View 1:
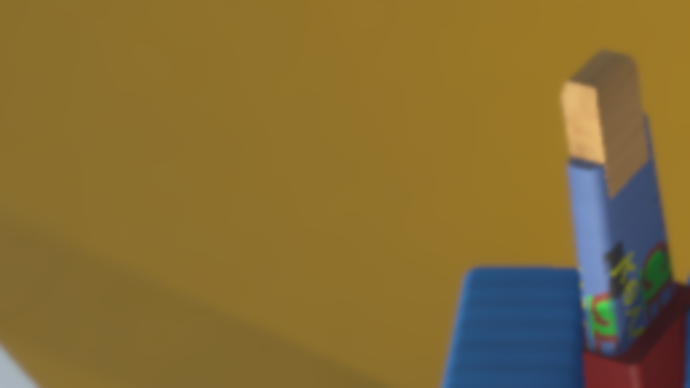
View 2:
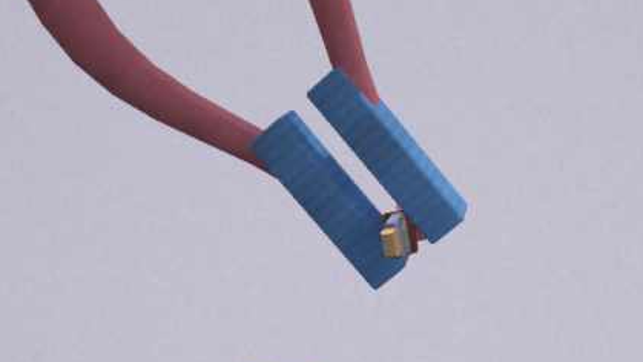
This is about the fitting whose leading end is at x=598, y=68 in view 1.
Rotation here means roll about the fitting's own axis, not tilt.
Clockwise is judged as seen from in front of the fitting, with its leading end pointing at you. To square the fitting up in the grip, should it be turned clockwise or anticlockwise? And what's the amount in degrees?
Anticlockwise, 29 deg
